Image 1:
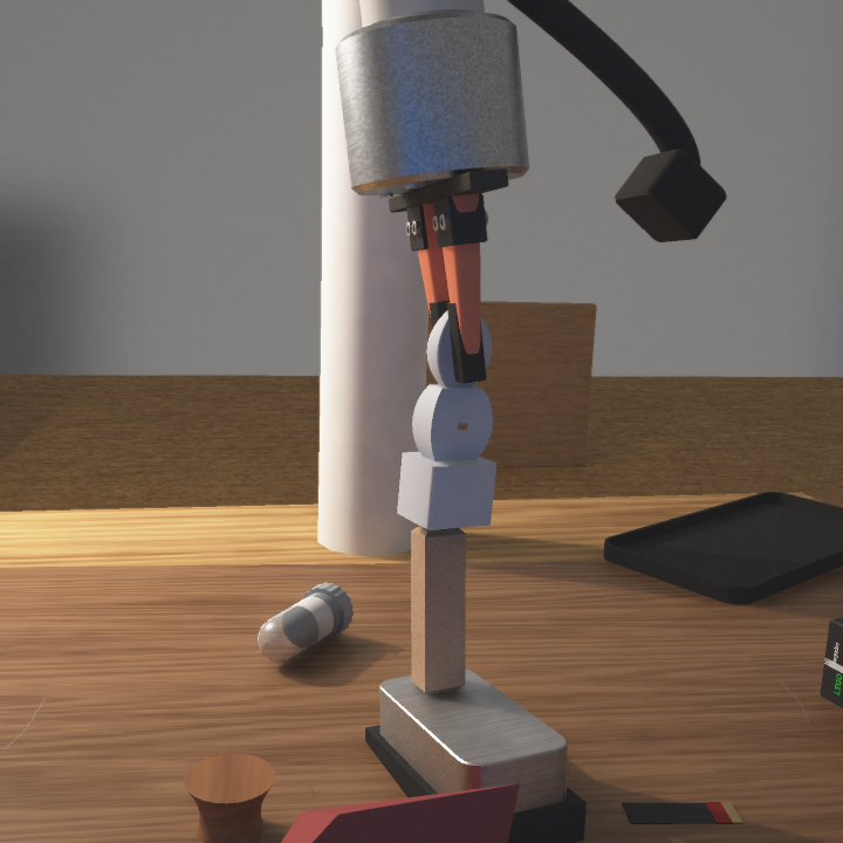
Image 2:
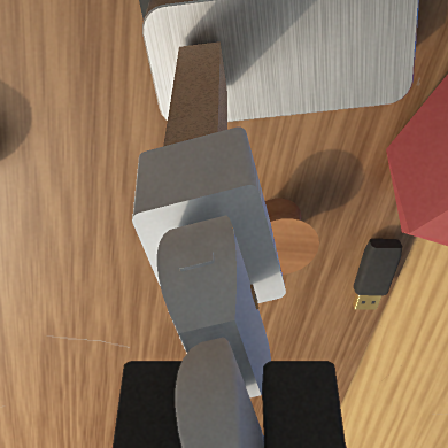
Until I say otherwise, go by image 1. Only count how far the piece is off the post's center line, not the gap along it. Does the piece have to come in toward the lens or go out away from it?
out

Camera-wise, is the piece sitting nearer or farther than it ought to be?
nearer

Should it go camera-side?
No.

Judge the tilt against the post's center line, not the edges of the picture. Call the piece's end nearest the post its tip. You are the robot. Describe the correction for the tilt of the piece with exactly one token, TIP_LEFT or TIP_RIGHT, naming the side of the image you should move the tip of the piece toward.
TIP_RIGHT

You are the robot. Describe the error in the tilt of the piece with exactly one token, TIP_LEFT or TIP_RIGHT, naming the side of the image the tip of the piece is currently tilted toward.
TIP_LEFT

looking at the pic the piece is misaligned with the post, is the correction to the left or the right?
to the left

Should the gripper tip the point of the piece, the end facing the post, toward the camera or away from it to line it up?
Toward the camera

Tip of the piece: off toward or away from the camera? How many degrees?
Away, 3°
